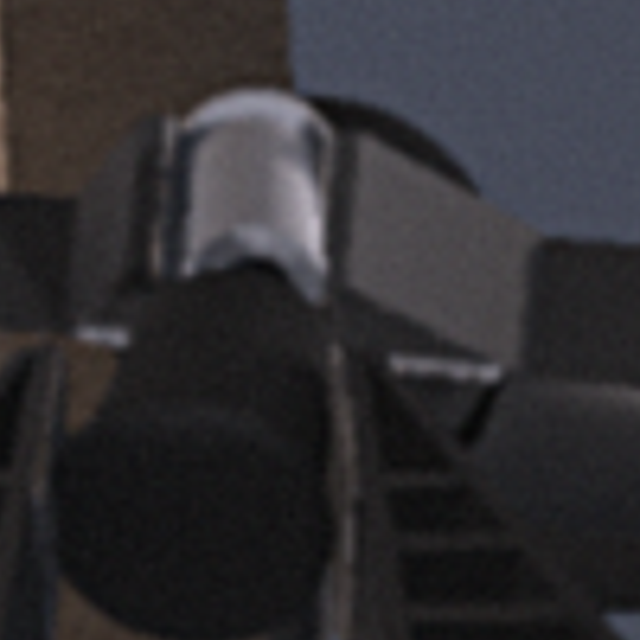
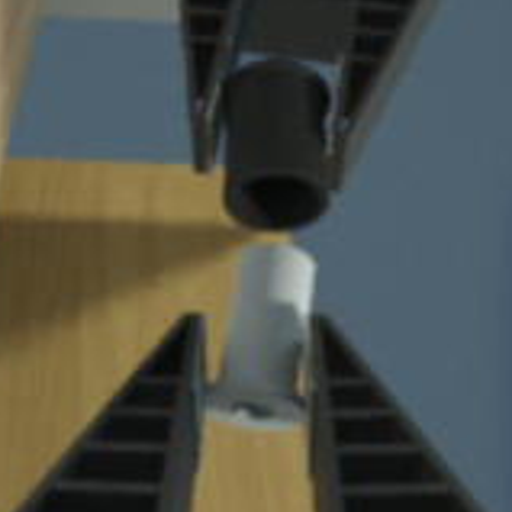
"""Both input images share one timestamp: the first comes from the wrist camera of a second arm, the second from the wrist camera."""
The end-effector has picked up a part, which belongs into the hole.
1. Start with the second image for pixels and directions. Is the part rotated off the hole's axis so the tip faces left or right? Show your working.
Tip at (276, 263)
20 mm back along its center line: (260, 363)
If it were straight, that would be at (277, 361)
The difference has a component of 16.3 px left
At about 5.87 px/mm, that's 16.3 / 5.87 = 2.8 mm
Its back end leans asin(2.8 / 20) = 8° that way, so its tip points right
Final answer: Right
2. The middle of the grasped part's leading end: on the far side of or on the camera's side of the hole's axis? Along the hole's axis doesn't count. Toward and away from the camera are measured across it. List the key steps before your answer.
The second image: tip at (276, 263), hole at (276, 203)
The first image: tip at (254, 288), hole at (236, 364)
Let g be the gap along the axis, d the offset away from the second image's camera, and s the offset to the right in the second image
s ≈ -0.1 mm
In the second image it looks 11.0 mm out along the axis: 0.79 g + 0.61 d = 11.0
In the first image it looks 7.7 mm out along the axis: 0.5 g + 0.85 d + 0.18 s = 7.7
Solving: g = 12.7 mm, d = 1.6 mm
Final answer: Far side
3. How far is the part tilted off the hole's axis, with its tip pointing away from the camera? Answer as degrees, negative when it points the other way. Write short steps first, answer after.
If it were straight, the part would be seen about 57° from end-on
It's seen about 60° from end-on
Its back end leans 60 - 57 = 3° away from the camera, so its tip points towards the camera
Final answer: -3
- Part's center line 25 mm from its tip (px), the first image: (254, 178)
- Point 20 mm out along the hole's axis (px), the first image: (264, 272)
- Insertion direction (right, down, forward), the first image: [-0.17, 0.38, -0.91]
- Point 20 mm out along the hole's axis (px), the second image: (277, 293)
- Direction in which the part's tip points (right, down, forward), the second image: [0.15, -0.84, 0.52]
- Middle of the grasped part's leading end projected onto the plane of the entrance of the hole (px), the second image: (275, 209)
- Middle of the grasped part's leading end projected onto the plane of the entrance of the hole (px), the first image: (236, 347)
